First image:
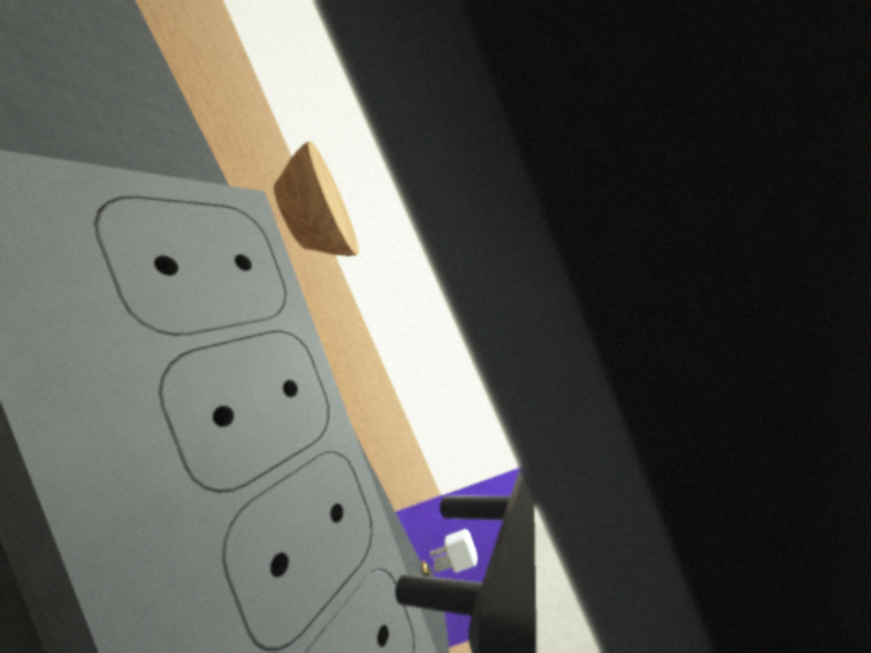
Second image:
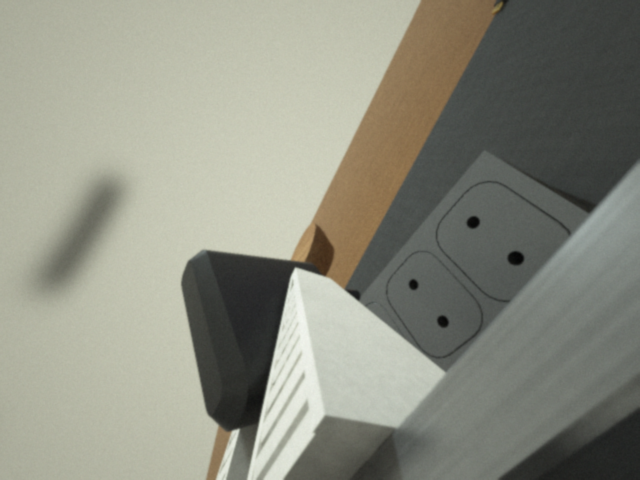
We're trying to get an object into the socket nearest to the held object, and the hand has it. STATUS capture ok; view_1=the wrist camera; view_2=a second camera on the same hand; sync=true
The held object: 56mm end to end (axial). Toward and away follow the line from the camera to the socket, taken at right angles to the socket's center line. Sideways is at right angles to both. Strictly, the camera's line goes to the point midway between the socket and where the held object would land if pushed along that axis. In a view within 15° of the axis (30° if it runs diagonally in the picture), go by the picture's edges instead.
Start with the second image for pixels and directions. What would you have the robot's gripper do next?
Tilt the object's tail end 2.5 degrees down in the image and 3.5 degrees away from the camera, pivoting on its tip. Turn it 8.5 degrees clockwise, as seen from its tail end. Move the object 3 mm up in the image and 2 mm away from the camera. Then slide it straight in.
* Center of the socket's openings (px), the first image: (310, 536)
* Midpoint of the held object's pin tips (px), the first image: (424, 543)
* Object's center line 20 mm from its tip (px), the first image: (525, 549)
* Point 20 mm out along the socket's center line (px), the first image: (371, 534)
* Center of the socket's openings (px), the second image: (427, 302)
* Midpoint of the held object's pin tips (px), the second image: (373, 316)
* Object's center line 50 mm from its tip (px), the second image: (226, 322)
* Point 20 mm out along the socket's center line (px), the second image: (397, 304)
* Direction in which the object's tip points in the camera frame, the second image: [0.75, 0.15, 0.64]
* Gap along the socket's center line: 37 mm
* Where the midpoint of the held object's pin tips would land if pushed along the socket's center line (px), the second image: (432, 309)
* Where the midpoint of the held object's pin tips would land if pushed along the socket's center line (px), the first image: (299, 546)
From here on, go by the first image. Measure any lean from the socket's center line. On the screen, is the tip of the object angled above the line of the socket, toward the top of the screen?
Yes
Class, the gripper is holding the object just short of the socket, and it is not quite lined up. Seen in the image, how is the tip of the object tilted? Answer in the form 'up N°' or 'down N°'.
up 3.3°
